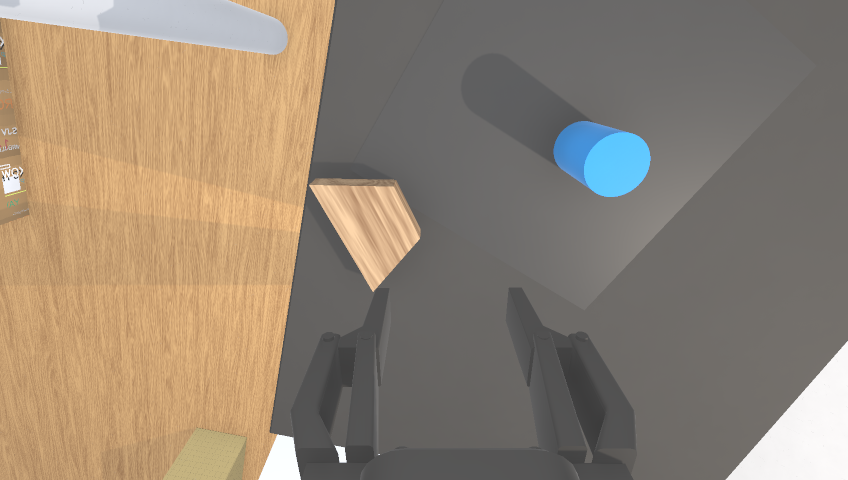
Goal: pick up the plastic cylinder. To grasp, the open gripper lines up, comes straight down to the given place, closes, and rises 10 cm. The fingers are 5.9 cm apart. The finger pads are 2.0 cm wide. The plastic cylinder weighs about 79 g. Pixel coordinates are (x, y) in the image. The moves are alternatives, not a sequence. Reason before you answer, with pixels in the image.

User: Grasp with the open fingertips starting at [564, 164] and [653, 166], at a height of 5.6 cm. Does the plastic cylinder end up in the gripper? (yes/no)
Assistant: Way in: clear.
The fingers overlap it by 0.9 cm from their tips.
Width at the pads: 4.1 cm
Once gripped, the pads press on it head-on.
Weight: about 79 g
Center of mass: [596, 156], 0.2 cm horizontally from the middle of where it's gripped
The pads can hold that.
Answer: yes

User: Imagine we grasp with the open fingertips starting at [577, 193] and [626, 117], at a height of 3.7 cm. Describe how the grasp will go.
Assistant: Way in: clear.
The fingers overlap it by 2.7 cm from their tips.
Width at the pads: 4.1 cm
Once gripped, the pads press on it head-on.
Weight: about 79 g
Center of mass: [596, 156], 0.1 cm horizontally from the middle of where it's gripped
The pads can hold that.
Answer: It's held firmly, and lifts cleanly.
